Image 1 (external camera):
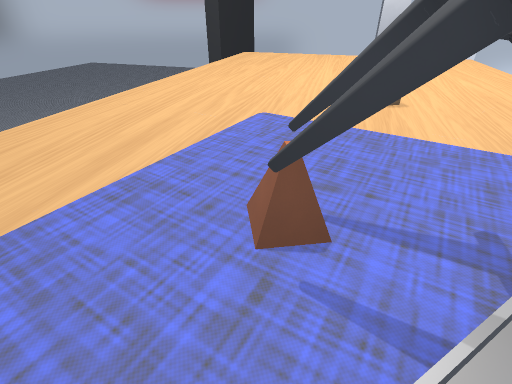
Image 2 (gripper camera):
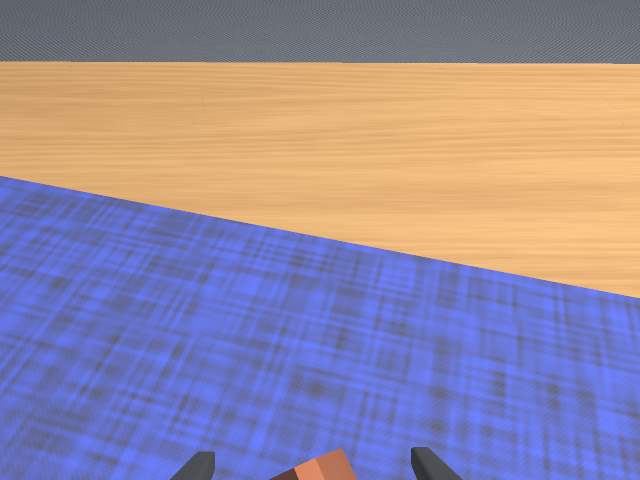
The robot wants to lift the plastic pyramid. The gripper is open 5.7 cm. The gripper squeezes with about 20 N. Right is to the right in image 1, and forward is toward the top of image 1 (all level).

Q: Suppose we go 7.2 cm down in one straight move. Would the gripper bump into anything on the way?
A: Yes.
